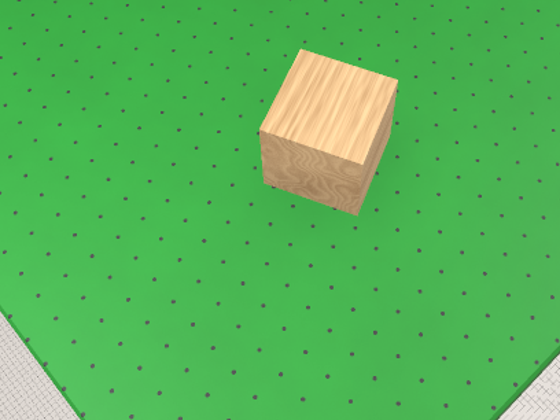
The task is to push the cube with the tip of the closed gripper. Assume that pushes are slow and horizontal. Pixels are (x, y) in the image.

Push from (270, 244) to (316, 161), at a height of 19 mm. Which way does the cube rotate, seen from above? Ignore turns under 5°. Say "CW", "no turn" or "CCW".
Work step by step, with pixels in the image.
In the image, it goes mostly up.
The center of mass is at (329, 132). Projected to the push's height, it's at (328, 142).
The push's line passes through the center of mass.
Pushing up, through the center of mass, slides it with almost no turn.
Answer: no turn
